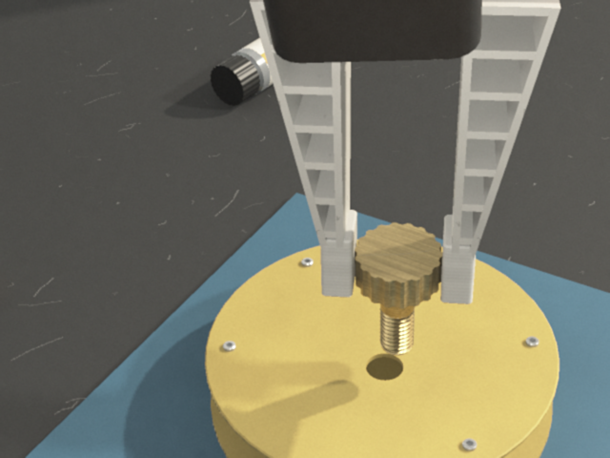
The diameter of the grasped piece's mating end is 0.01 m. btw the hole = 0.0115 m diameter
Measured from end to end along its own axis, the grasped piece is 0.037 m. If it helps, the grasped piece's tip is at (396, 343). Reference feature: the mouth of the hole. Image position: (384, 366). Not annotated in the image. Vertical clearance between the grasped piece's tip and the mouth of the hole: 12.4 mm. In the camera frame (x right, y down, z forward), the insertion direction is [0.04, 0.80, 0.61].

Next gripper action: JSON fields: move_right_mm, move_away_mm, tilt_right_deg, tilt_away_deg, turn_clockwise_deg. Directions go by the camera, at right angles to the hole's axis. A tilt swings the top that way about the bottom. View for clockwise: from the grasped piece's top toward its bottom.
{"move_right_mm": -3.5, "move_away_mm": 2.8, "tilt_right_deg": 0, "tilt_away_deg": 4, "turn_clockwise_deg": 0}
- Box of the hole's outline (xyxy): [365, 353, 403, 380]
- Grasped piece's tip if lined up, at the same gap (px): (385, 336)
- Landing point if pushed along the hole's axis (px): (396, 373)
